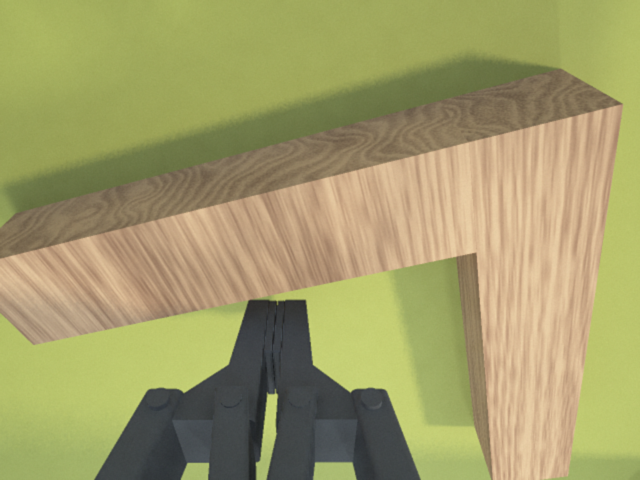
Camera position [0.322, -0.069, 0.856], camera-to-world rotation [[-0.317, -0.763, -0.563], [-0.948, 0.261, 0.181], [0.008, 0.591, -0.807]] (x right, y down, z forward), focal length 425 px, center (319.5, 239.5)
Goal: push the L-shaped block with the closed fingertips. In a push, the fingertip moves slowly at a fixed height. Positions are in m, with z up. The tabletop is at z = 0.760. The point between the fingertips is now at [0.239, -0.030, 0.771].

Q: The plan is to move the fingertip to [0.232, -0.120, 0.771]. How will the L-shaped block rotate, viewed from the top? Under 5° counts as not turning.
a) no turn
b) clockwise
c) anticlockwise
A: a

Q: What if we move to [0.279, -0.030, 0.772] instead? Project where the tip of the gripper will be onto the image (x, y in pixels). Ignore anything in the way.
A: [215, 213]
